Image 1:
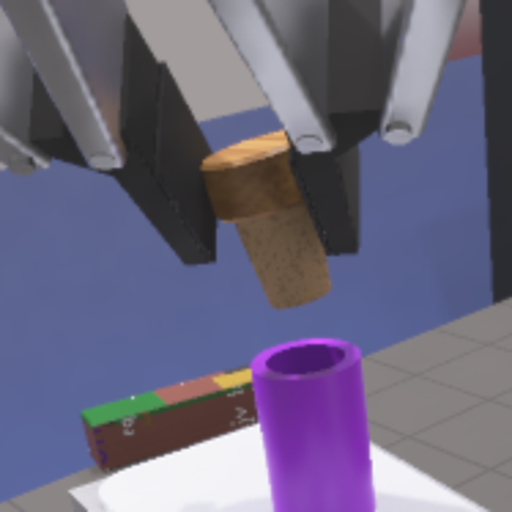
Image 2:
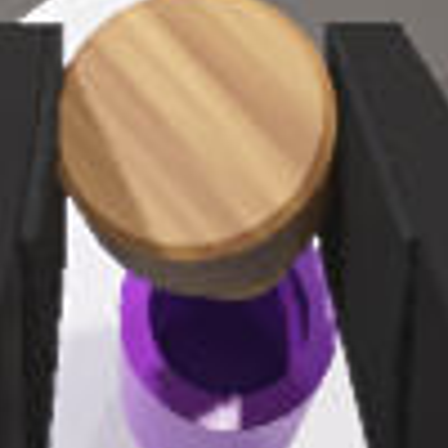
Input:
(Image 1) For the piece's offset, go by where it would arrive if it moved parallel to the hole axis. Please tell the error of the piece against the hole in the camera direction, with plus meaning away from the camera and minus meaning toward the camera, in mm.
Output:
+4.6 mm
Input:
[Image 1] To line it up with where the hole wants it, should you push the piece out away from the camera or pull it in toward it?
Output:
Pull in
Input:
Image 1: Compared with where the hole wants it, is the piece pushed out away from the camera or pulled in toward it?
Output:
Pushed out
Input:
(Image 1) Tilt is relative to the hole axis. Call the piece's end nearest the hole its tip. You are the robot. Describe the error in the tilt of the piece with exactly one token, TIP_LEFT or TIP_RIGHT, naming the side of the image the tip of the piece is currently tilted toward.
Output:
TIP_RIGHT
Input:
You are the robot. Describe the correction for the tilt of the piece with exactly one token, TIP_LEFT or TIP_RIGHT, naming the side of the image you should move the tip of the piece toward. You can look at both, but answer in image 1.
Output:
TIP_LEFT
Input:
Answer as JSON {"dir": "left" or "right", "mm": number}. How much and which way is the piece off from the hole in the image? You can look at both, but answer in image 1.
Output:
{"dir": "right", "mm": 0.8}
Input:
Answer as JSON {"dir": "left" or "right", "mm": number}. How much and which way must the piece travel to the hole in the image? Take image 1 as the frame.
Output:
{"dir": "left", "mm": 0.8}
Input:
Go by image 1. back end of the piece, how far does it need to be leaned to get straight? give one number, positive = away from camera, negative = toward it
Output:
-2°
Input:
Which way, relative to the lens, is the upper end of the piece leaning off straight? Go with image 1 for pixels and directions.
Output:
Away from the lens
